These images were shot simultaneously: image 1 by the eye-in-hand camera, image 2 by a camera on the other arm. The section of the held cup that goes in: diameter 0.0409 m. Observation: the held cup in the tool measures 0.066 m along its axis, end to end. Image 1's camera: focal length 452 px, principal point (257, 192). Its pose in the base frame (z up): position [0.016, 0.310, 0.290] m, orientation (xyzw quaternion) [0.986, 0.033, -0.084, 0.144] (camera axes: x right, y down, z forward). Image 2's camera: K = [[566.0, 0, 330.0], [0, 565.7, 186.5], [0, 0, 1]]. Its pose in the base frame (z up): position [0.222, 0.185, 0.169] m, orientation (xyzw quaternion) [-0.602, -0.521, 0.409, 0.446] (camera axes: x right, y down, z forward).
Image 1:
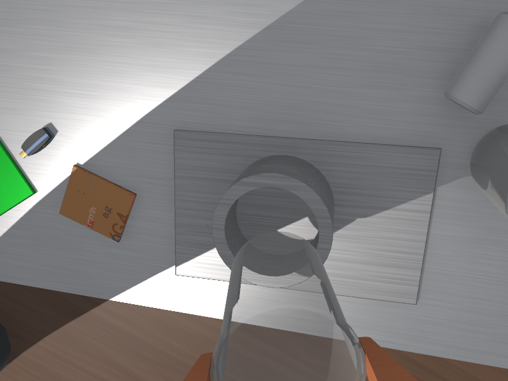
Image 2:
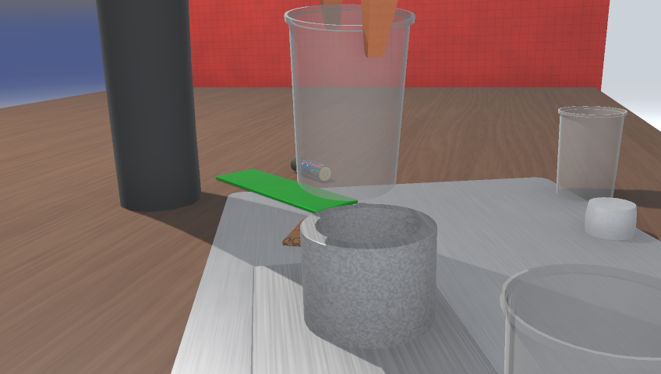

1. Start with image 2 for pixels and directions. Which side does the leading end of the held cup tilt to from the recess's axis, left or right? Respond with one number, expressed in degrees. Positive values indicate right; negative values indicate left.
-2

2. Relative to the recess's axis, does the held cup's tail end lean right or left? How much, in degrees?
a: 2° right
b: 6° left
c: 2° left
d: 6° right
a

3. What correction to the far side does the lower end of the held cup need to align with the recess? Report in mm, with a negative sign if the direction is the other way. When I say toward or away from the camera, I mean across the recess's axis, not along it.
8.4

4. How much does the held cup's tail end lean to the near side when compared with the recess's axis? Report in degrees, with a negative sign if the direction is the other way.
10

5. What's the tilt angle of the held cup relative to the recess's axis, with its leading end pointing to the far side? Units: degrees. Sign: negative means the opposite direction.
10

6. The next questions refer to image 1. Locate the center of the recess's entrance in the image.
(270, 232)

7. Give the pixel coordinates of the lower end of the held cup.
(277, 274)

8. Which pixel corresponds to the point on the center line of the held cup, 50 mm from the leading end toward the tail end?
(284, 342)

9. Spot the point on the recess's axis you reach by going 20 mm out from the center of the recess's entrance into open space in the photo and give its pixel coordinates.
(264, 249)

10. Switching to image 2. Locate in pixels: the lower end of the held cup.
(346, 178)

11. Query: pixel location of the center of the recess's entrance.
(367, 223)

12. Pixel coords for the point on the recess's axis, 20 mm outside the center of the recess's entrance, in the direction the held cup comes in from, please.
(367, 179)

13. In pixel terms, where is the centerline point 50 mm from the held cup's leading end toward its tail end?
(348, 57)

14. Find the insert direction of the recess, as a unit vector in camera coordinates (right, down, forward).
[0.03, 0.96, 0.27]

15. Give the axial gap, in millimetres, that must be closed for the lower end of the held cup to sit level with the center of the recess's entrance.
23.0 mm

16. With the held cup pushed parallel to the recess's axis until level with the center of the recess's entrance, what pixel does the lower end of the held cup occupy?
(347, 230)

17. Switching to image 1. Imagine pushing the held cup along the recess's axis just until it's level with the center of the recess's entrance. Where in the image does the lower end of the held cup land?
(283, 253)
